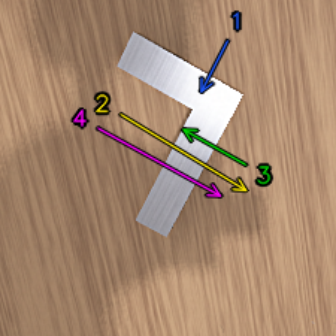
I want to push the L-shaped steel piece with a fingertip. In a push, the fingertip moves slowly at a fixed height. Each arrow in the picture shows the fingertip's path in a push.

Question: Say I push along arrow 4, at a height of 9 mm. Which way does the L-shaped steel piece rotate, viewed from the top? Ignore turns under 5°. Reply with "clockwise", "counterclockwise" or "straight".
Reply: counterclockwise
